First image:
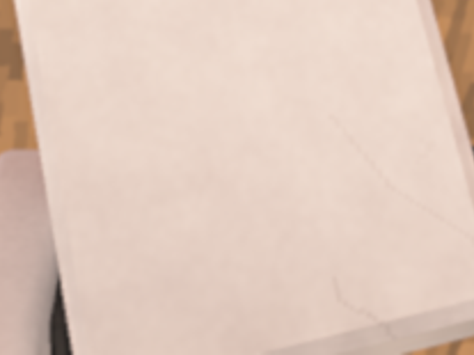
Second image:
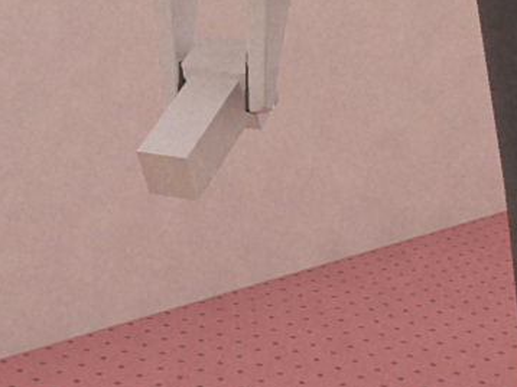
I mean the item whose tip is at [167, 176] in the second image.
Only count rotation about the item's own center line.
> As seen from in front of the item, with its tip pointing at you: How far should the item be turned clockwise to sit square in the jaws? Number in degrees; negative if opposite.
-13
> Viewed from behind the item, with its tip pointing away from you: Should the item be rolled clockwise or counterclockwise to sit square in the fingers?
clockwise
